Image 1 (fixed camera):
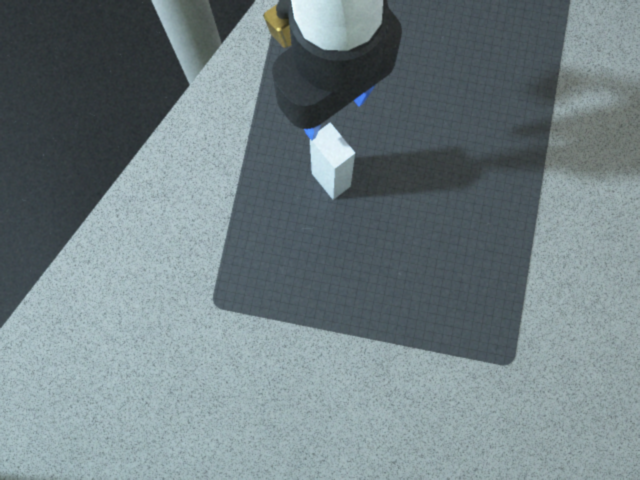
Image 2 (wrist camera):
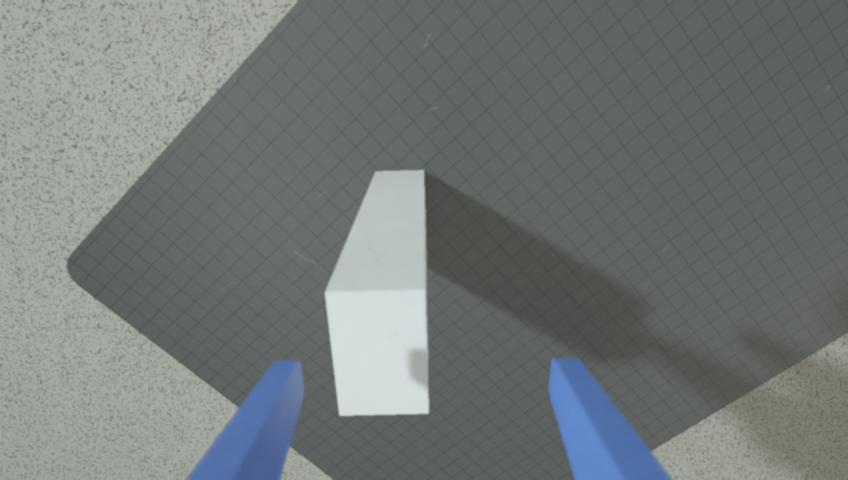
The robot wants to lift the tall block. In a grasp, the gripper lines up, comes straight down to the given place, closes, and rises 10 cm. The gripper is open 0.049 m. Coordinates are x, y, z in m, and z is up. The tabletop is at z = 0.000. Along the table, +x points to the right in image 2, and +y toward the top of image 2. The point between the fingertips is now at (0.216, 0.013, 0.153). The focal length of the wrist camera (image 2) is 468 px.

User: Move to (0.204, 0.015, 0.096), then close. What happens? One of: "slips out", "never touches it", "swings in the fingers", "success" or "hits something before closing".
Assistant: success

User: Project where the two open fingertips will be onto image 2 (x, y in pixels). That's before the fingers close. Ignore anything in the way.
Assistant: (307, 252) and (465, 251)
